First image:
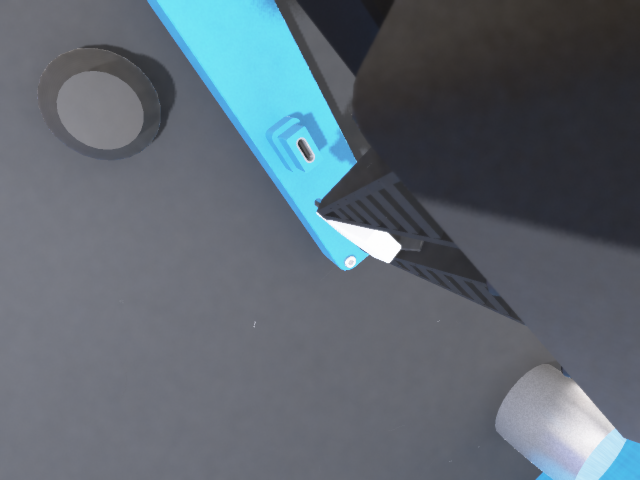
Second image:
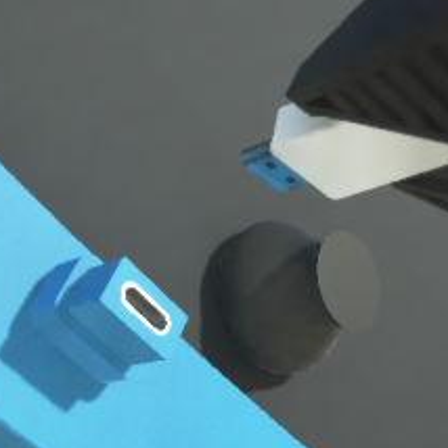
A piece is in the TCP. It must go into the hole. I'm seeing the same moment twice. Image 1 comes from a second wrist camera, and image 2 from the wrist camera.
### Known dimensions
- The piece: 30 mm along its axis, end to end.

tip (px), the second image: (262, 171)
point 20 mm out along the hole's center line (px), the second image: (250, 283)
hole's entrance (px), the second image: (145, 309)
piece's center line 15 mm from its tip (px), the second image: (359, 136)
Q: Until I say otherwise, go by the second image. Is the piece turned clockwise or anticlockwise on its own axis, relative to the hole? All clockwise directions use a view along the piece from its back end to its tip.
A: anticlockwise
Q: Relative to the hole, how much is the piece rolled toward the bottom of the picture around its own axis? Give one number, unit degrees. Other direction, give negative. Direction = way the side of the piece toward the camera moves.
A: 15
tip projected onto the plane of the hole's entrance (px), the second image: (140, 215)
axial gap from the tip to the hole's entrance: 23.6 mm
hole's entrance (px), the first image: (305, 150)
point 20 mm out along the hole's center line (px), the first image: (334, 161)
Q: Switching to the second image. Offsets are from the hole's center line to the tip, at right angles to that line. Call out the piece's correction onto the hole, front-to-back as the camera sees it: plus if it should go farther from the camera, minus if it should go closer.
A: -4.3 mm
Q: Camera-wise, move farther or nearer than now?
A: Nearer
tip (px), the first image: (324, 207)
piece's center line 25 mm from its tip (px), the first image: (372, 238)
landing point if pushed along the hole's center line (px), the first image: (292, 187)
